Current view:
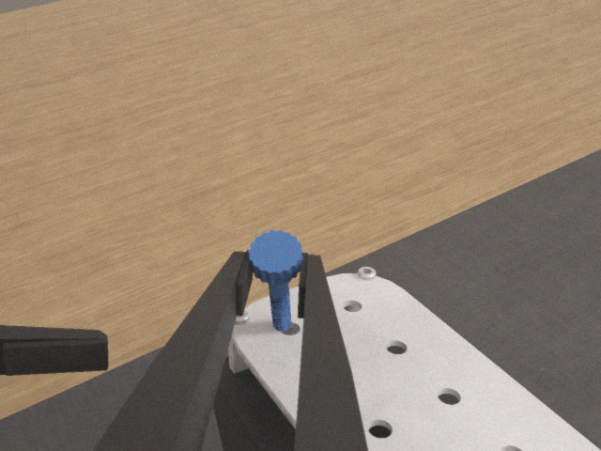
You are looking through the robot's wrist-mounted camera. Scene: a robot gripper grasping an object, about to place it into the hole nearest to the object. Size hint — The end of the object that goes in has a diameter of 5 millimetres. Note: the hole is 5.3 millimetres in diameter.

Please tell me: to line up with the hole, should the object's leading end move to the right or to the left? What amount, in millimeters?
2 mm right
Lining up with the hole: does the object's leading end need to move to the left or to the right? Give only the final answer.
right
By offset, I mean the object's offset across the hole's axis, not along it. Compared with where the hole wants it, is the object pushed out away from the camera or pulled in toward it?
Pushed out
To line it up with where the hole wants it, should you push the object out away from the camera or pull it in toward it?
Pull in
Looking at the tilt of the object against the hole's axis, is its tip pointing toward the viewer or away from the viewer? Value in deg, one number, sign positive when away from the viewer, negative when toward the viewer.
21
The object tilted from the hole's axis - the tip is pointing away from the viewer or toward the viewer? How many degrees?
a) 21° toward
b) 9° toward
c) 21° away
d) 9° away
c
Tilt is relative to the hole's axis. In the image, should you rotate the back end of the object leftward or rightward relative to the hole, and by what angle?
Rightward, 3°
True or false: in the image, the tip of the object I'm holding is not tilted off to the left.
True
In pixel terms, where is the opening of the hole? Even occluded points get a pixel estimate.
(289, 328)
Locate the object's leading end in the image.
(282, 323)
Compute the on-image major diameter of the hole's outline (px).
20
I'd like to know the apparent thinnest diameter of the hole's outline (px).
13
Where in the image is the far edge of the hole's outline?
(289, 322)
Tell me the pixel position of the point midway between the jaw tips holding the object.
(277, 265)
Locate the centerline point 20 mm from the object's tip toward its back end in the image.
(278, 279)
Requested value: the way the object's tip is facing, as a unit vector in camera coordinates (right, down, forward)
[0.02, 0.63, 0.78]
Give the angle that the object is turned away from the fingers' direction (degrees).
57
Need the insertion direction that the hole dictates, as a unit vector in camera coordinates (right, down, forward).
[-0.02, 0.86, 0.50]
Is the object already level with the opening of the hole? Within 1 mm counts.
yes
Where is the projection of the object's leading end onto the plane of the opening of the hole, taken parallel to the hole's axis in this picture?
(282, 326)
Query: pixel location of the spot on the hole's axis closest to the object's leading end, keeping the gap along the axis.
(289, 325)
